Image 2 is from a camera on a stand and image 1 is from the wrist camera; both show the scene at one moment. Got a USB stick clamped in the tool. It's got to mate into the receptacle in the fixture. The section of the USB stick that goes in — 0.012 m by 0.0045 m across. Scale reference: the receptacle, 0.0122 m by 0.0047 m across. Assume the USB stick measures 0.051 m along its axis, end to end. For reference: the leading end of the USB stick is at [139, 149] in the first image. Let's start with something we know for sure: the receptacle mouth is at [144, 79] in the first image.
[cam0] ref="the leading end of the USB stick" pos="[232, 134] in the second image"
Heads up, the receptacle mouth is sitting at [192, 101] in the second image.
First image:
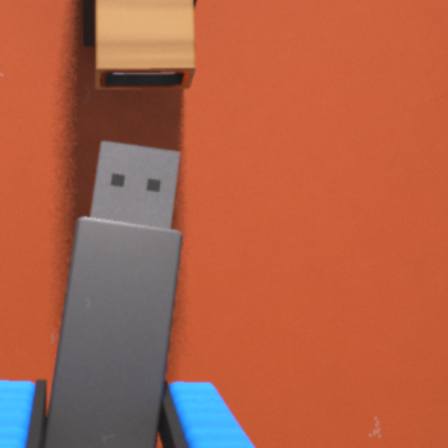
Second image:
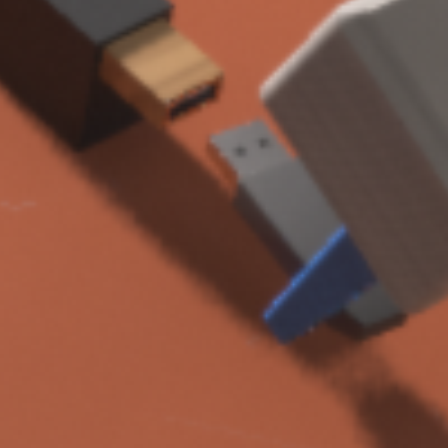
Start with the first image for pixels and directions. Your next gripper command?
Tilt the USB stick's back end 8.5° right and 2.9° closer to the camera, pivoting on its tip. Move the USB stick 1 mm right and 2 mm farther from the camera. Then slide it straight in.

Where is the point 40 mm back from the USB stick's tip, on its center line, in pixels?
[102, 418]

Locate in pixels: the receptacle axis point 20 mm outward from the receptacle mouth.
[146, 202]

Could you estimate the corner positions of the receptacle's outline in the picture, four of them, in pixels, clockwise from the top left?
[105, 72], [185, 72], [181, 85], [104, 85]

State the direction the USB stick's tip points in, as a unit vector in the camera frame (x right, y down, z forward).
[0.15, -0.98, 0.15]

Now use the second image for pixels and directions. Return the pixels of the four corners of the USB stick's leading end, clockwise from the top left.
[208, 135], [261, 117], [256, 133], [203, 151]

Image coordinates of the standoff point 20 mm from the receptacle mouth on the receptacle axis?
[262, 163]

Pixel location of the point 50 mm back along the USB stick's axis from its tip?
[382, 323]

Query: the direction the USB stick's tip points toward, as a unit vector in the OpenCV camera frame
[-0.47, -0.73, 0.49]

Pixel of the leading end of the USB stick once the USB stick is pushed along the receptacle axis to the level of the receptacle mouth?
[189, 96]

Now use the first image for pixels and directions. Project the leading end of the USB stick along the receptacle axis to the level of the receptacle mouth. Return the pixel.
[138, 74]
